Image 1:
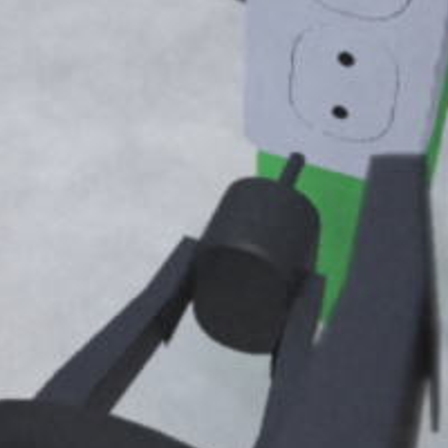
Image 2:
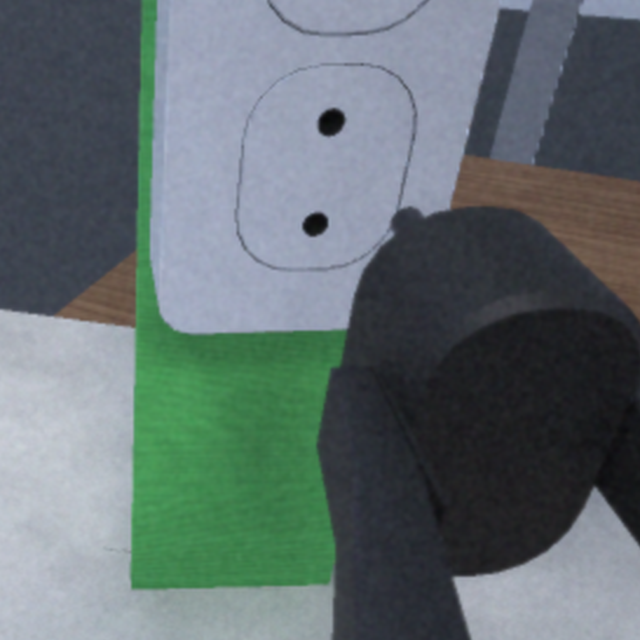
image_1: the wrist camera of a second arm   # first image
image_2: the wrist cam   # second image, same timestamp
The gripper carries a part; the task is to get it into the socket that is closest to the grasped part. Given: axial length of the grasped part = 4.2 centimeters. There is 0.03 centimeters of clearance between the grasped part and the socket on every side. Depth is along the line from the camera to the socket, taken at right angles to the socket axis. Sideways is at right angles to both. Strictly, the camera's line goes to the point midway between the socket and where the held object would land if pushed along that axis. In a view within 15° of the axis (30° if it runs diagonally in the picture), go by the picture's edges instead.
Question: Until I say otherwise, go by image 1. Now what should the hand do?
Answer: It's lined up and straight, so push it straight in.
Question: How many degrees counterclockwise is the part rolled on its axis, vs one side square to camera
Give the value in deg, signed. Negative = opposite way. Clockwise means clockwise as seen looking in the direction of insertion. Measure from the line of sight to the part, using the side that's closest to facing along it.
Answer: 15
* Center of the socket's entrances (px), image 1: [343, 86]
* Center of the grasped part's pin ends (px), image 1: [296, 185]
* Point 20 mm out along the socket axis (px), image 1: [321, 130]
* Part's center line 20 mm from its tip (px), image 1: [270, 238]
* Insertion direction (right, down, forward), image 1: [0.26, -0.70, 0.66]
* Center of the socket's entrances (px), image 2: [323, 175]
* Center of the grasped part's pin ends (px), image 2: [391, 282]
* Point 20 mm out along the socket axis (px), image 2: [350, 219]
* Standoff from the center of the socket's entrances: 43 mm
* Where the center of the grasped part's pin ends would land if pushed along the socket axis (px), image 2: [323, 175]
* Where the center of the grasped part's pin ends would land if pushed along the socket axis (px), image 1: [343, 86]
